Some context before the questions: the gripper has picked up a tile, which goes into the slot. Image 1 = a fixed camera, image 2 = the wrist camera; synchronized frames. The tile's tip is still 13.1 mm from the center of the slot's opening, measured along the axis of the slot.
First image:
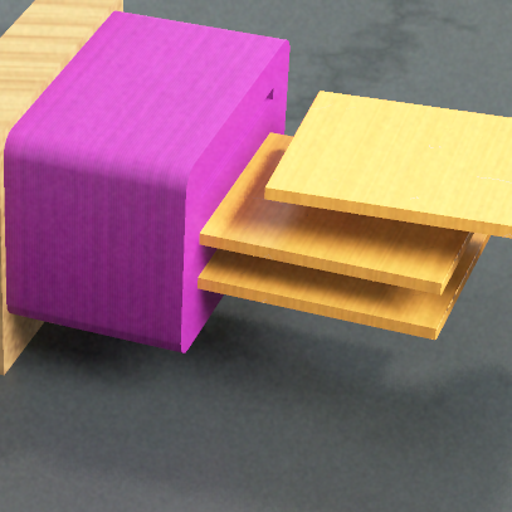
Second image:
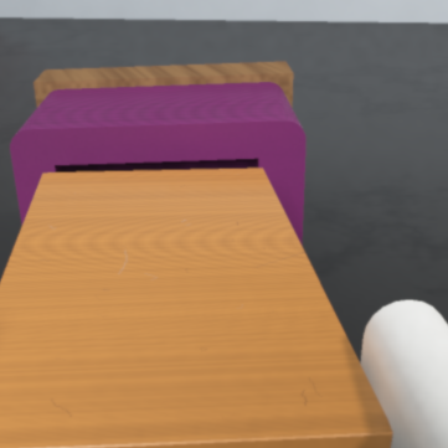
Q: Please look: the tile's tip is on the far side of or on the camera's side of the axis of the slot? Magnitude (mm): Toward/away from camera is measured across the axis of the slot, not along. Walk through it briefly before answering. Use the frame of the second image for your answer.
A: The second image: tip at (154,176), slot at (156,168)
The first image: tip at (292,143), slot at (238,142)
Let g be the gap along the axis, d the offset away from the second image's camera, and s the offset to the right in the second image
s ≈ -0.4 mm
In the second image it looks 1.9 mm out along the axis: 0.32 g + 0.95 d = 1.9
In the first image it looks 12.3 mm out along the axis: 0.96 g + 0.09 d + 0.25 s = 12.3
Solving: g = 13.1 mm, d = -2.4 mm
Final answer: Camera's side, 2.4 mm

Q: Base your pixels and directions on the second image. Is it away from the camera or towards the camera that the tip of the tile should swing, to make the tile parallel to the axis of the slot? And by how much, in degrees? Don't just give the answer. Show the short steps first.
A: Tip at (154,176)
50 mm back along its center line: (159,273)
If it were straight, that would be at (139,275)
The difference has a component of 4.4 px towards the camera
At about 5.36 px/mm, that's 4.4 / 5.36 = 0.8 mm
Its back end leans asin(0.8 / 50) = 1° that way, so its tip points away from the camera
Final answer: Towards, 1 deg

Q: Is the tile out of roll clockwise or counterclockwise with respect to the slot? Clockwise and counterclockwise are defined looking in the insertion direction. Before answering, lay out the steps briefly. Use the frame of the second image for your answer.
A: Across its tip, its midline runs from (43,179) to (262,174)
Matched to the slot, that would run from (44,182) to (262,170)
So it's rolled about 2° clockwise
Final answer: Clockwise

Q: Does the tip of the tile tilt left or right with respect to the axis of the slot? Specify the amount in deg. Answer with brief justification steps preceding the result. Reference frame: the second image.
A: Tip at (154,176)
50 mm back along its center line: (159,273)
If it were straight, that would be at (139,275)
The difference has a component of 19.5 px right
At about 6.03 px/mm, that's 19.5 / 6.03 = 3.2 mm
Its back end leans asin(3.2 / 50) = 4° that way, so its tip points left
Final answer: Left, 4 deg

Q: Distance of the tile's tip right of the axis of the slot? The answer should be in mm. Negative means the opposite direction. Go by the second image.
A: -0.4
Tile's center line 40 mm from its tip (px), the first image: (465,169)
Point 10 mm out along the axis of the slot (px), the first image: (279,149)
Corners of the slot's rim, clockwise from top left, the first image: (273,87), (272,99), (200,200), (201,187)
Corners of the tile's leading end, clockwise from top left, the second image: (43,172), (262,167), (262,180), (44,185)
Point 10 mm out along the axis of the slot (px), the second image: (154,181)
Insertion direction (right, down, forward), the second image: [0.00, -0.46, 0.89]
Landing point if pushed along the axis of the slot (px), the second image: (156,159)
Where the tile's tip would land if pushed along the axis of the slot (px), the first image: (238,133)

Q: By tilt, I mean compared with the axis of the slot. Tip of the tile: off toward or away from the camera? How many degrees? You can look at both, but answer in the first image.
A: Toward, 3°

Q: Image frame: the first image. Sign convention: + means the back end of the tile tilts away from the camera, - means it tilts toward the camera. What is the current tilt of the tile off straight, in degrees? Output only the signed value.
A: +3
